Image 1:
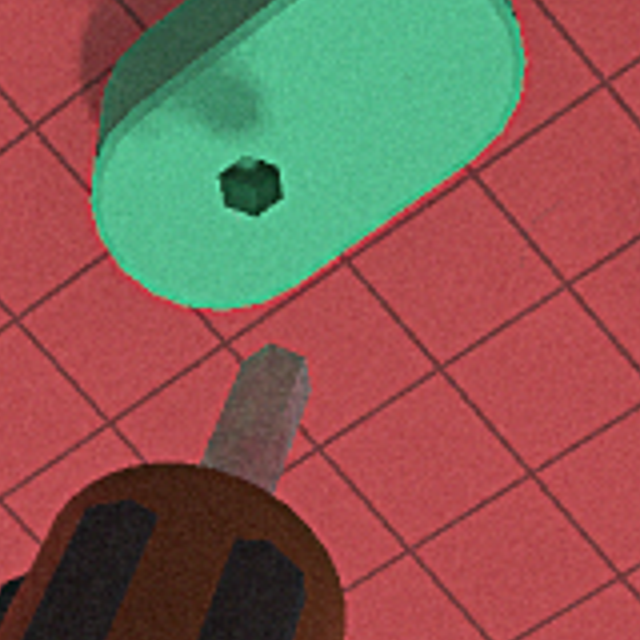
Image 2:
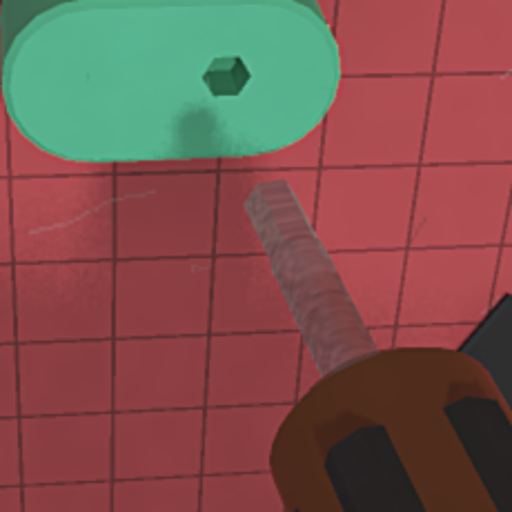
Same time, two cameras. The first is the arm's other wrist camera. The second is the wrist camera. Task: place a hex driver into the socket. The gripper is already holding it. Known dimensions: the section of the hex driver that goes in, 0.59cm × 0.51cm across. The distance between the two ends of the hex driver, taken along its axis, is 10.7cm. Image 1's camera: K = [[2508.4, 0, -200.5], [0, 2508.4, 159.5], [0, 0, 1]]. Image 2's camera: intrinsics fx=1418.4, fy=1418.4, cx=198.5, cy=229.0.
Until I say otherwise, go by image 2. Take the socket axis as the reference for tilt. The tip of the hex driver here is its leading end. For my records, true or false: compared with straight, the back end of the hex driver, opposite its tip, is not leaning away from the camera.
False
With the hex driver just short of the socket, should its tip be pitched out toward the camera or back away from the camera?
Back away from the camera
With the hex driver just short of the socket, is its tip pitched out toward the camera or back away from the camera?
Out toward the camera
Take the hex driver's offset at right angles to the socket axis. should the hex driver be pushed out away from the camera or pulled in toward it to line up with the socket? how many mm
pushed out away from the camera, 2.8 mm
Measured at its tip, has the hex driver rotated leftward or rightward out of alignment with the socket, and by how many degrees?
Leftward, 6°
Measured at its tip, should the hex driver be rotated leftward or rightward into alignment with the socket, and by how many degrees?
Rightward, 6°
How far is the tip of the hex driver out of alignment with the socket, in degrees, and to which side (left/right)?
6 degrees, left
